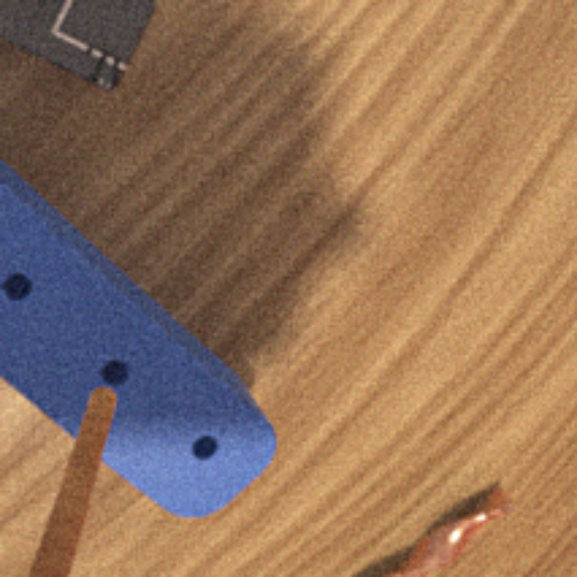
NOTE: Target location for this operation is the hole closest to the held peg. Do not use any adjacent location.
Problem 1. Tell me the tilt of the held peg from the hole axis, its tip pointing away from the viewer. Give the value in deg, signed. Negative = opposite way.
-3.0
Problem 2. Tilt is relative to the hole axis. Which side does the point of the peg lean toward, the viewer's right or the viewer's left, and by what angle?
The viewer's right, 12.9°
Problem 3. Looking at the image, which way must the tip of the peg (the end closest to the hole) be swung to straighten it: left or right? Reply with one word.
left
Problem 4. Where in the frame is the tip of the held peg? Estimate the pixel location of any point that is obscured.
(104, 396)
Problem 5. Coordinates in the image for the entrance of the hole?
(115, 373)
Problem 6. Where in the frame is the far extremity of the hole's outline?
(118, 386)
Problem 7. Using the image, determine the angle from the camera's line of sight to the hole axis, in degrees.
22.9°
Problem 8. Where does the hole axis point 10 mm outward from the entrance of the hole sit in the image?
(121, 398)
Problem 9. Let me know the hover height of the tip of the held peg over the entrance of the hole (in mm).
9 mm
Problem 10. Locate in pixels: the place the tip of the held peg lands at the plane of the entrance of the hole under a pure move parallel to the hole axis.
(100, 373)
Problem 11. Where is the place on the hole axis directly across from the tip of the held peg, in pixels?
(121, 396)
